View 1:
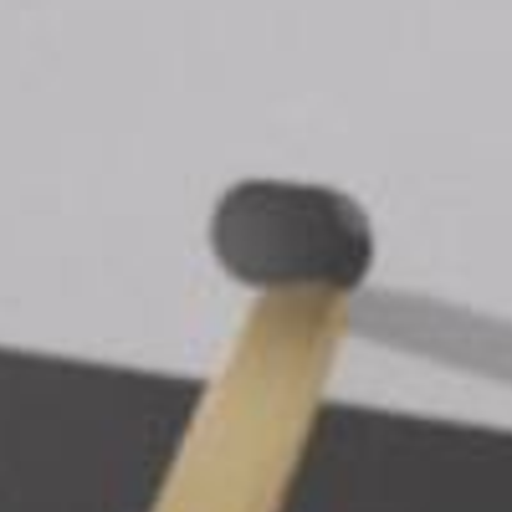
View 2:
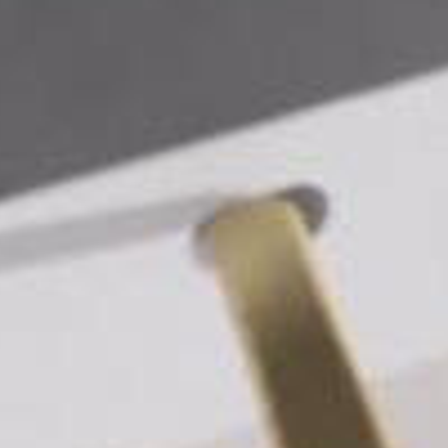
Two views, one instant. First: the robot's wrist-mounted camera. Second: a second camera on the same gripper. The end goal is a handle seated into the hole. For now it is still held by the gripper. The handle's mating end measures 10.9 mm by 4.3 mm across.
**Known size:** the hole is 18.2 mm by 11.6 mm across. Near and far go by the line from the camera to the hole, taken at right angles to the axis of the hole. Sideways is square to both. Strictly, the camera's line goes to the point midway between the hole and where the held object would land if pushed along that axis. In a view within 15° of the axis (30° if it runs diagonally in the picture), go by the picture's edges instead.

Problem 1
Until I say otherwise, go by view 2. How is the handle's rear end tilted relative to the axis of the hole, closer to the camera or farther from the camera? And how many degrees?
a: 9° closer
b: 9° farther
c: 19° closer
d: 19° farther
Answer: c
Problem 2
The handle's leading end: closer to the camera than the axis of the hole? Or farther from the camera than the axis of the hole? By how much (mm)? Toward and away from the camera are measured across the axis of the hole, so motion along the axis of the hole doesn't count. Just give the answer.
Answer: 6 mm closer
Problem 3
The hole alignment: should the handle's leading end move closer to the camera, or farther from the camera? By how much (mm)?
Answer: 6 mm farther
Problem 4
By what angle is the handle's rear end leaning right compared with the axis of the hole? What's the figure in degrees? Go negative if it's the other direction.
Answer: -6
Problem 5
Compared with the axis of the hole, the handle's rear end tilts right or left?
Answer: left
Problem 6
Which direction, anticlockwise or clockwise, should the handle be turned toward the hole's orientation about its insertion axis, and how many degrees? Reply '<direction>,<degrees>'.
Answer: clockwise,9
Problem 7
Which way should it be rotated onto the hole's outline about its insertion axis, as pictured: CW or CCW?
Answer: CW
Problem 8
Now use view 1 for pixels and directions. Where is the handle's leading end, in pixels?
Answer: (304, 293)
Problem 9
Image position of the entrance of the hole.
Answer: (290, 238)
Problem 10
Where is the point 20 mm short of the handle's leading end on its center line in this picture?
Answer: (265, 389)
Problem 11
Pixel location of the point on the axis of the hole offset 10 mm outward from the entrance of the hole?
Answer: (251, 252)
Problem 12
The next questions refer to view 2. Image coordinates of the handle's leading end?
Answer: (244, 208)
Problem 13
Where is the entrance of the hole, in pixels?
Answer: (259, 229)
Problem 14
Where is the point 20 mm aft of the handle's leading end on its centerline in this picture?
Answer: (278, 301)
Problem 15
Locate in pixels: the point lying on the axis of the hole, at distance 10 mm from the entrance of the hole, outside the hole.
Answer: (294, 288)
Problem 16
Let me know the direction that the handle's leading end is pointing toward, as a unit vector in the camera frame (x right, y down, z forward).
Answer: [-0.27, -0.50, 0.82]
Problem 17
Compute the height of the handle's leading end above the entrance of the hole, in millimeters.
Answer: 1
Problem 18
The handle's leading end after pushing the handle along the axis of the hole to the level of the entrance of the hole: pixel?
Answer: (241, 203)
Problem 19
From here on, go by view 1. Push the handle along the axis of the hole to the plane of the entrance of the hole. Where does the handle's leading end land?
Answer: (307, 292)
